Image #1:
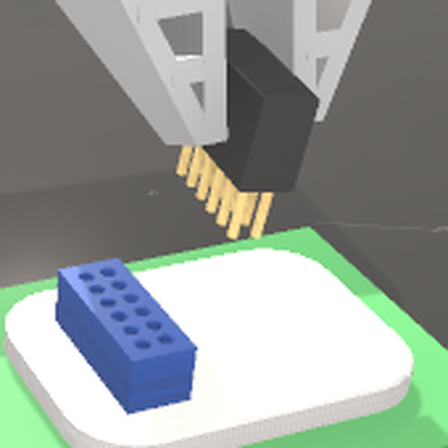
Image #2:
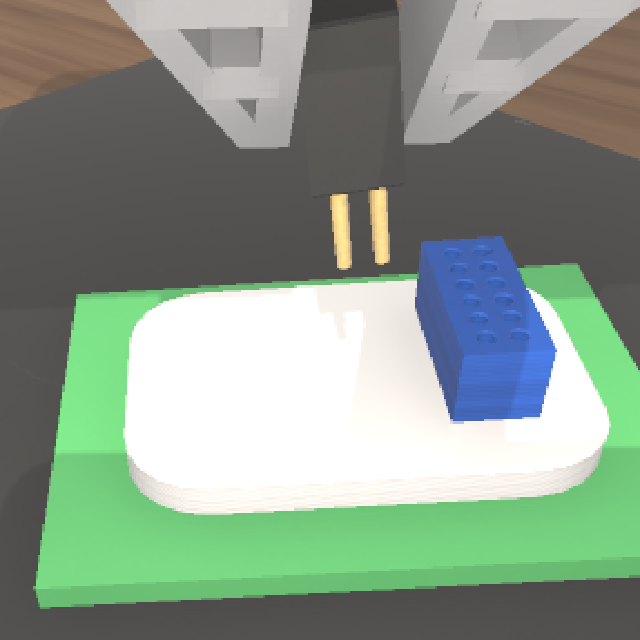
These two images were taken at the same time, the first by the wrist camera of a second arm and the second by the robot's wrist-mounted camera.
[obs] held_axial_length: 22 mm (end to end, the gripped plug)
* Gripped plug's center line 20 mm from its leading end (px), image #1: (252, 72)
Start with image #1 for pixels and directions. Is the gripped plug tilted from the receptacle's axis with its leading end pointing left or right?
Left
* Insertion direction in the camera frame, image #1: [-0.01, 0.84, 0.54]
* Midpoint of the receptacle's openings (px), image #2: (484, 291)
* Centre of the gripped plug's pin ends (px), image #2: (360, 217)
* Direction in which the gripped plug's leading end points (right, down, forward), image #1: [-0.14, 0.85, 0.51]
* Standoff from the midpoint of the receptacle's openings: 1.2 cm
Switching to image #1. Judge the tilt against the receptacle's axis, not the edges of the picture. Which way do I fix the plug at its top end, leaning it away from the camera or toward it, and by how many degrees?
Toward the camera, 3°
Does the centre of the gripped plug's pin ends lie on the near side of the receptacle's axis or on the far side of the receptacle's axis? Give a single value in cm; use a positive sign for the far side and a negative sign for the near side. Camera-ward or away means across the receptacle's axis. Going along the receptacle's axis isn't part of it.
1.1
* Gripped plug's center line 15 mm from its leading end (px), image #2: (348, 61)
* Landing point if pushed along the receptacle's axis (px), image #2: (353, 317)
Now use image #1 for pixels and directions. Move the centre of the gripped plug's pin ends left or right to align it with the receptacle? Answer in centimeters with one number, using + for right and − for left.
-1.1
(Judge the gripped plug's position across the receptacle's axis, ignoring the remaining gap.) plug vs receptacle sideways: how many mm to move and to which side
11 mm, left
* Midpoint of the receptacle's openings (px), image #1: (125, 306)
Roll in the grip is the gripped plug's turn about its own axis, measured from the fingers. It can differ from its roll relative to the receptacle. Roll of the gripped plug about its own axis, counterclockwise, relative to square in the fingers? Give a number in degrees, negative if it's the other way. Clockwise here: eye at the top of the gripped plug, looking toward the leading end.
-6
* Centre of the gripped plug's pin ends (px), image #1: (217, 203)
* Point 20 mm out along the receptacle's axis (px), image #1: (137, 181)
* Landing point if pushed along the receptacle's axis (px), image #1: (208, 273)
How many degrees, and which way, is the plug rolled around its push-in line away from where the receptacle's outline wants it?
6° clockwise.
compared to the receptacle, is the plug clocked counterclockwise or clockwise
clockwise
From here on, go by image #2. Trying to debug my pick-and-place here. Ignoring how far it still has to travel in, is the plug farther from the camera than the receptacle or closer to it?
Closer
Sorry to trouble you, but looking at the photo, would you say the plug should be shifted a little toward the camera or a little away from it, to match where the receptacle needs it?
away
